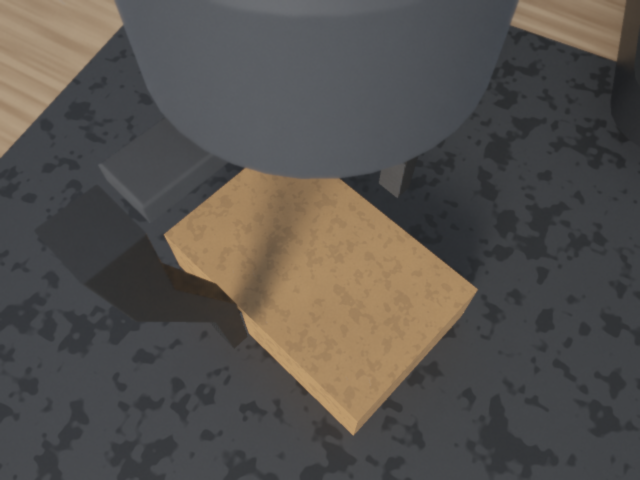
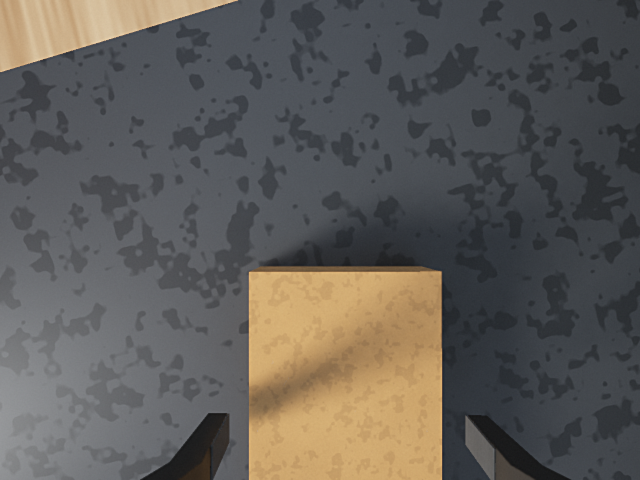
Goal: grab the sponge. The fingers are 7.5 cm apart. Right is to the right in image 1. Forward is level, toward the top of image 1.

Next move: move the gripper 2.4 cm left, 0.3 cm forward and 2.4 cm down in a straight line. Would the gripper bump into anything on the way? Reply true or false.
true
